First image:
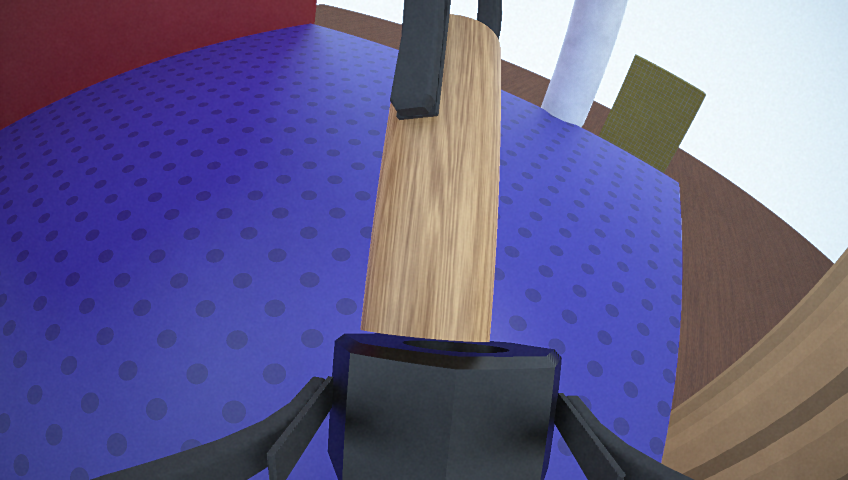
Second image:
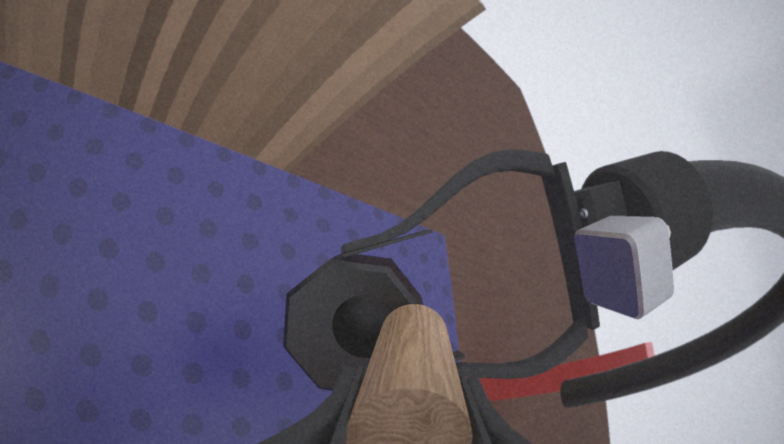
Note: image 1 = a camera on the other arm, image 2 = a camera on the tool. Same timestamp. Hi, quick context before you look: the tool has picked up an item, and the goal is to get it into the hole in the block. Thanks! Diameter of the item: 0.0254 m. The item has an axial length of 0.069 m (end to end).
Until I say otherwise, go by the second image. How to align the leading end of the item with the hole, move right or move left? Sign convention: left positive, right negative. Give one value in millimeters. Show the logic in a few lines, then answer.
Tip at (413, 336), hole at (365, 327)
Gap along the axis ≈ 3.0 mm
Pushed straight in, it lands at (413, 333)
Its miss has a component of 49.0 px right
Scale that way ≈ 2.59 px/mm
Offset = 49.0 / 2.59 = 18.9 mm
Answer: 18.9
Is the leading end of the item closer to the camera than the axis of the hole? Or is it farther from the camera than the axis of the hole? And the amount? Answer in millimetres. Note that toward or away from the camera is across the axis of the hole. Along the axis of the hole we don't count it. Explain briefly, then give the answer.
The second image: tip at (413, 336), hole at (365, 327)
The first image: tip at (424, 336), hole at (455, 346)
Let g be the gap along the axis, d the offset away from the second image's camera, and s the offset to the right in the second image
s ≈ 18.9 mm
In the second image it looks -2.6 mm out along the axis: 0.31 g + 0.93 d - 0.21 s = -2.6
In the first image it looks 1.4 mm out along the axis: 1.0 g + 0.03 d - 0.08 s = 1.4
Solving: g = 2.9 mm, d = 0.5 mm
Answer: 0.5 mm farther
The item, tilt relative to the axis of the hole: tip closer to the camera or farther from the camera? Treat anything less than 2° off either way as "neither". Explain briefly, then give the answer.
If it were straight, the item would be seen about 18° from end-on
It's seen about 19° from end-on
Its tail end leans 19 - 18 = 1° farther from the camera, so its tip points closer to the camera
Answer: neither
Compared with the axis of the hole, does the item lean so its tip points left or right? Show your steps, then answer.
Tip at (413, 336)
50 mm back along its center line: (411, 398)
If it were straight, that would be at (419, 398)
The difference has a component of 8.8 px left
At about 4.03 px/mm, that's 8.8 / 4.03 = 2.2 mm
Its tail end leans asin(2.2 / 50) = 3° that way, so its tip points right
Answer: right
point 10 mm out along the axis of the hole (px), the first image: (459, 305)
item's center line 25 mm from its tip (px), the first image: (436, 214)
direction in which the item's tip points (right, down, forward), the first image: [-0.09, 0.97, -0.21]
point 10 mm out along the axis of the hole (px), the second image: (362, 335)
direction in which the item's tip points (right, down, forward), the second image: [0.07, -0.01, 1.00]
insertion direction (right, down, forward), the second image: [0.03, -0.01, 1.00]
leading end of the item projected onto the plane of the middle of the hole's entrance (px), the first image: (423, 351)
